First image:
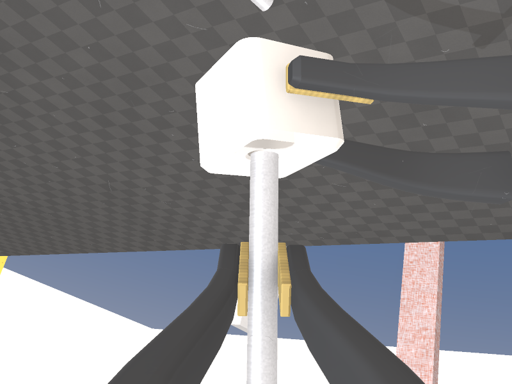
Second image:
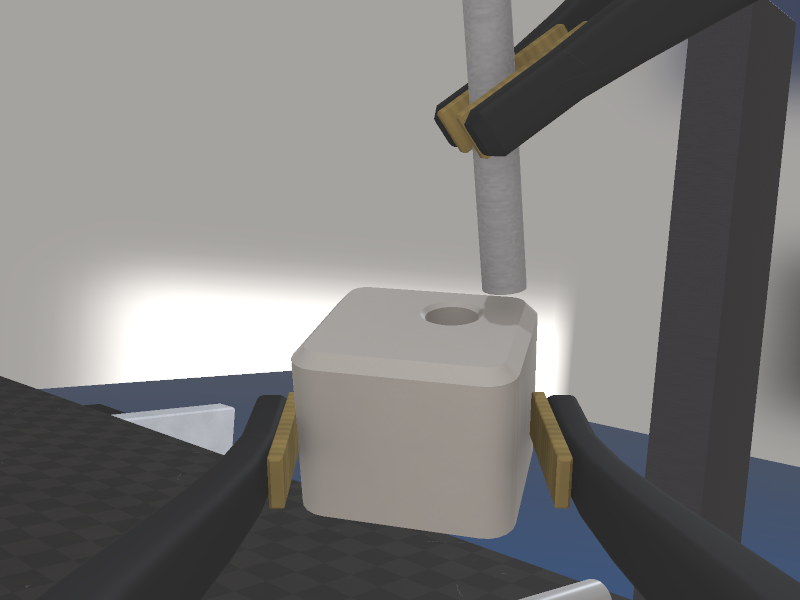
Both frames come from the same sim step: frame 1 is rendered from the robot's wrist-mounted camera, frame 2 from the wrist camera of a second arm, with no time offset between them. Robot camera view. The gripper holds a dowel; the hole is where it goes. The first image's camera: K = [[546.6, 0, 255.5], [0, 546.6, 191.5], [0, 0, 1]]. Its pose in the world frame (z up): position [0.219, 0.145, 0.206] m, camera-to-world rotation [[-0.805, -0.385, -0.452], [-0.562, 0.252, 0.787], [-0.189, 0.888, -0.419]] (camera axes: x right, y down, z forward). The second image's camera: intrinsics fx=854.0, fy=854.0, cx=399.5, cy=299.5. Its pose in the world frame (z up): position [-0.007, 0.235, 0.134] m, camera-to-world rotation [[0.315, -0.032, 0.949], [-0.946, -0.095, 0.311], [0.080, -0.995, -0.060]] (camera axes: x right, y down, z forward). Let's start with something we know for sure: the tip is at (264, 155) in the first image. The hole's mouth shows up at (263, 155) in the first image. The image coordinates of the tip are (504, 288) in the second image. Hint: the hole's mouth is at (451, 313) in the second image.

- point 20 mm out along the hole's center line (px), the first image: (269, 217)
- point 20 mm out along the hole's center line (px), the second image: (451, 207)
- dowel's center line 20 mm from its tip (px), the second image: (497, 181)
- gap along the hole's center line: 3.4 mm
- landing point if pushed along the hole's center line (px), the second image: (504, 305)
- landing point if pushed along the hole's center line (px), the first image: (263, 144)
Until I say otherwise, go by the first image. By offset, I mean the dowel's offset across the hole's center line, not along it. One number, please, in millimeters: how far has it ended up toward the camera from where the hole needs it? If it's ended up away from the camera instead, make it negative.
+10.4 mm
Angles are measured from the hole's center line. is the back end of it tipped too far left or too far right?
left
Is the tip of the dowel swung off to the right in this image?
Yes.
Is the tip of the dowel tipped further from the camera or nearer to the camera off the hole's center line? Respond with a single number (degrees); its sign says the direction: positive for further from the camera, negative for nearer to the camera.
-2
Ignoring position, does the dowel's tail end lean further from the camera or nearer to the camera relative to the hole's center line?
further
